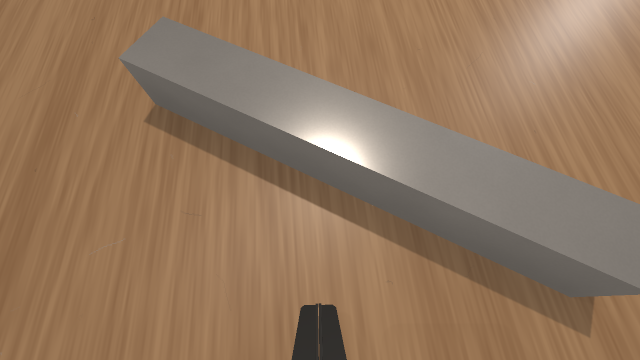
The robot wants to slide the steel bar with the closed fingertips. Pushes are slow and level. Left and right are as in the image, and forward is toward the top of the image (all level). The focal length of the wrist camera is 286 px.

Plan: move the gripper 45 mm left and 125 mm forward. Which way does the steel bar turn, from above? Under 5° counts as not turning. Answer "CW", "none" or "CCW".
CW
